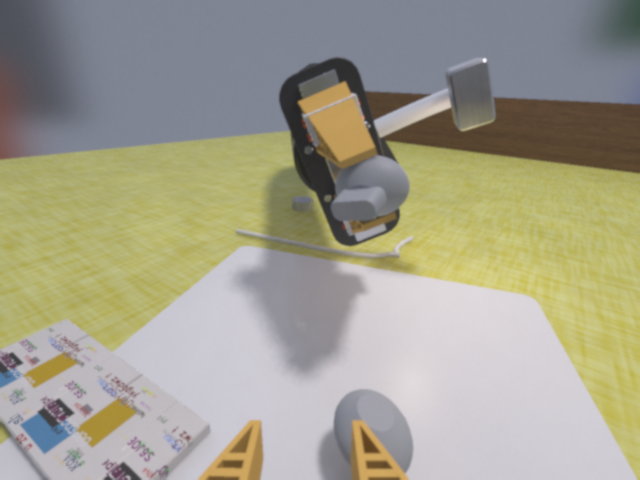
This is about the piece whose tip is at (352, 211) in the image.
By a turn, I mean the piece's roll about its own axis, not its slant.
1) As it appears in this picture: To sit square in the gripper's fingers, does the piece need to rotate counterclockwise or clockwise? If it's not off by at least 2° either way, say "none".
Counterclockwise

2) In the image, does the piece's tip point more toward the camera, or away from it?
Toward

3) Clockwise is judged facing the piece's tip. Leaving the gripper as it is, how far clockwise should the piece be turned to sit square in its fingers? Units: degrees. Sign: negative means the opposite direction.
-4
